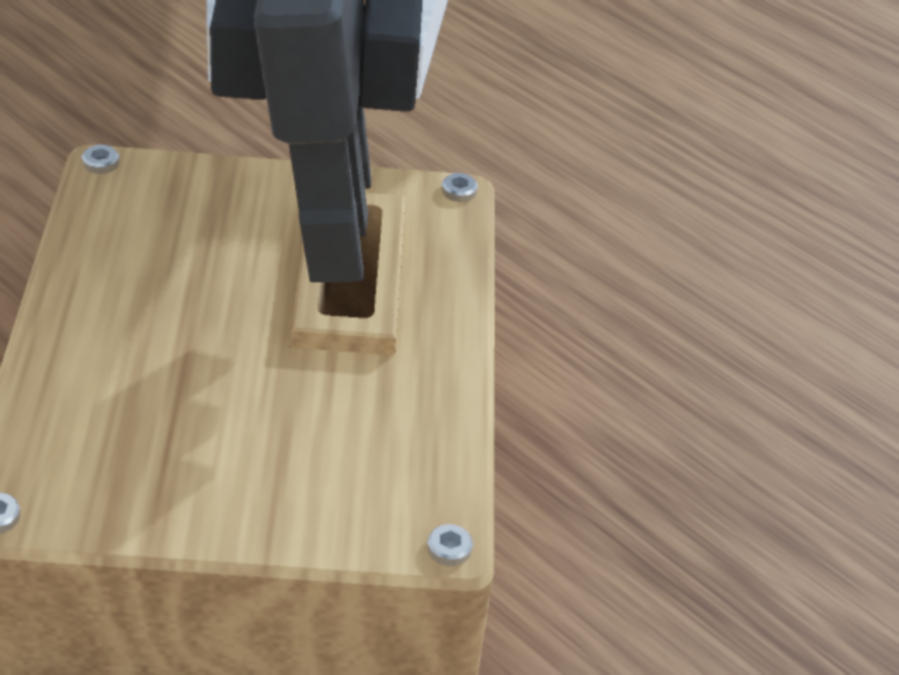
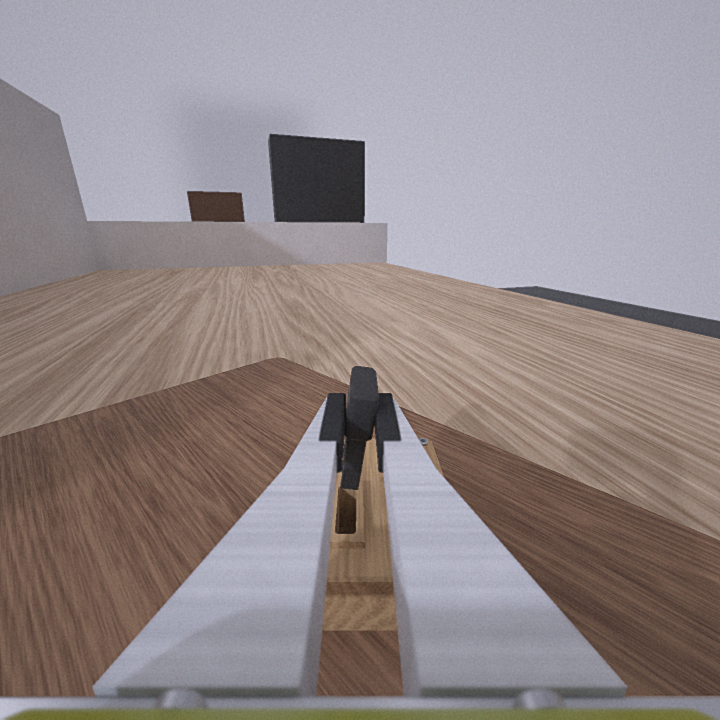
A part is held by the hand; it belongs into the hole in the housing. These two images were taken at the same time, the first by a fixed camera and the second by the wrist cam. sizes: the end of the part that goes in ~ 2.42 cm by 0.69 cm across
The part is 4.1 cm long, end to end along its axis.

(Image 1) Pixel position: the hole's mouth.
(351, 258)
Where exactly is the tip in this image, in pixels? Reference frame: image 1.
(341, 228)
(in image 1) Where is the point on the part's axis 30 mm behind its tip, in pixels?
(315, 35)
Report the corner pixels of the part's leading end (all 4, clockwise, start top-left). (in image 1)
(321, 180), (371, 178), (362, 281), (308, 282)
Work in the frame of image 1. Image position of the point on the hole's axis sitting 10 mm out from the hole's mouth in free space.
(354, 202)
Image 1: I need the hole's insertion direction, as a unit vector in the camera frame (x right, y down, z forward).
[-0.08, 0.74, 0.67]
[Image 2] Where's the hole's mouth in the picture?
(346, 507)
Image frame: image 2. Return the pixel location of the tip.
(349, 470)
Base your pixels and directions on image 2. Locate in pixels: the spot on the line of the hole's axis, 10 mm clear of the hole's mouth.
(346, 487)
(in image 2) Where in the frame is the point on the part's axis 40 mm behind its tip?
(364, 382)
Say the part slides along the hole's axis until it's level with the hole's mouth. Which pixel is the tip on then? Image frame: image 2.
(350, 493)
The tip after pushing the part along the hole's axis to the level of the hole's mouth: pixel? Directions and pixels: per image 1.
(338, 295)
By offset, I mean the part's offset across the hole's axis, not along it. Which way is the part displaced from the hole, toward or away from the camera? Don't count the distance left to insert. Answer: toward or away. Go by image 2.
away
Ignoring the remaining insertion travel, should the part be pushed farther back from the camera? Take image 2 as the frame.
No.
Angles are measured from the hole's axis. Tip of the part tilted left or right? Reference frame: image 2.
Left
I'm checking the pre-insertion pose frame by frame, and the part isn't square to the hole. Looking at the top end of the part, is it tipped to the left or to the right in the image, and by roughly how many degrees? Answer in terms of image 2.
To the right, about 8°
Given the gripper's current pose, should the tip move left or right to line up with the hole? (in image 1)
Right
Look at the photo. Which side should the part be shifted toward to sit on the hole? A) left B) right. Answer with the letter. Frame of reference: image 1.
B
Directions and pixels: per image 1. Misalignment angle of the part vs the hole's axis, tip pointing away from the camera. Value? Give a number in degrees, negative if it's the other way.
0
